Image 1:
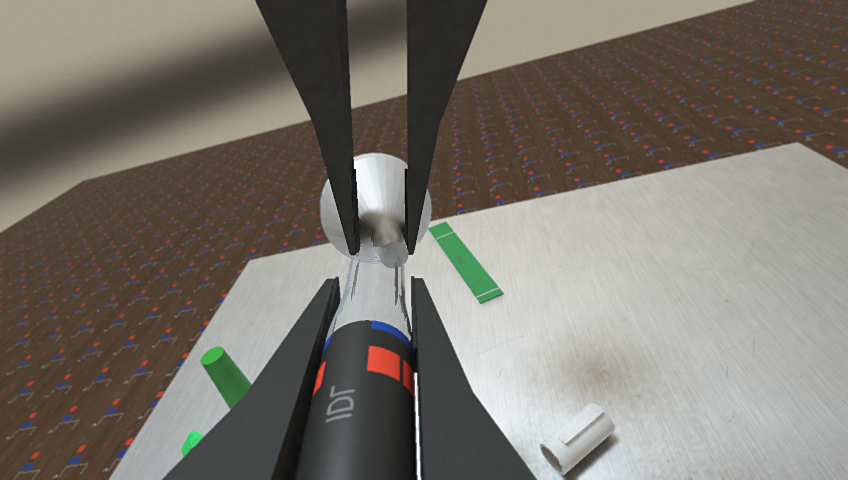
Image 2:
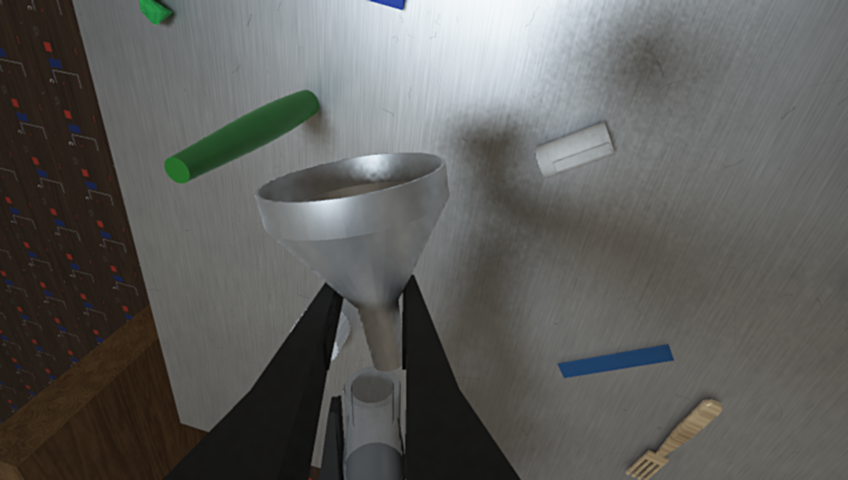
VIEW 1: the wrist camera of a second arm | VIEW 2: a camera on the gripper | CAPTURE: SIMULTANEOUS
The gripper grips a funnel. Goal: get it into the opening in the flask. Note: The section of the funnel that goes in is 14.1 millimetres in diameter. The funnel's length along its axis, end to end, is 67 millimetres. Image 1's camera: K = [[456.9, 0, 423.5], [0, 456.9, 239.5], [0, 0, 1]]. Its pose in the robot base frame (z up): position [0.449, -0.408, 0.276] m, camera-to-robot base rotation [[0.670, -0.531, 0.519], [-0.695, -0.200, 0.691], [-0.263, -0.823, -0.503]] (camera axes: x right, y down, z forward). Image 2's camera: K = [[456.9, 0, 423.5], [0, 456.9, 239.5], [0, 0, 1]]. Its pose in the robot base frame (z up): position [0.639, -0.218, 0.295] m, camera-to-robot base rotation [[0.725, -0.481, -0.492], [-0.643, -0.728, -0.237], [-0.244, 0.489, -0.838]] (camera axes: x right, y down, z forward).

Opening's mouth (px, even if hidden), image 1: (376, 271)
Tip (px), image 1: (394, 255)
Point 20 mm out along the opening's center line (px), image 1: (379, 245)
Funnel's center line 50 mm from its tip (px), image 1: (379, 216)
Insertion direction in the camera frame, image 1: [0.04, 0.46, -0.89]
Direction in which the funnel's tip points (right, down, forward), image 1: [0.21, 0.35, -0.91]
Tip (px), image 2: (389, 361)
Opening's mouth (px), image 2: (372, 386)
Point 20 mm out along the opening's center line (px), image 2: (371, 343)
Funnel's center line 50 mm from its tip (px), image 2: (362, 227)
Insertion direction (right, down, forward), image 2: [-0.03, 0.89, 0.46]
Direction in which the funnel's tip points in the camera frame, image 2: [0.14, 0.92, 0.35]
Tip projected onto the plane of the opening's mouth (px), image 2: (389, 386)
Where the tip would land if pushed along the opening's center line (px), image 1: (393, 271)
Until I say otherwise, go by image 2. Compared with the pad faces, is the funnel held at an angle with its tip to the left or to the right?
Right
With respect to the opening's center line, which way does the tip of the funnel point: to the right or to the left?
Right
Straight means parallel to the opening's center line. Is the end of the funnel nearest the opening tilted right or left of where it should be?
right
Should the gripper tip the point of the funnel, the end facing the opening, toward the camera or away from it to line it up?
Away from it
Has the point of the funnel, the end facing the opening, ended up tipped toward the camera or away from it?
Toward the camera
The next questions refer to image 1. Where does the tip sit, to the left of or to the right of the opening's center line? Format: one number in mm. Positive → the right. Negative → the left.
6
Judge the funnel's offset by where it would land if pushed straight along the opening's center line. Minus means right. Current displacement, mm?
-6 mm
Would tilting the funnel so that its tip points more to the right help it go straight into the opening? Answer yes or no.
no
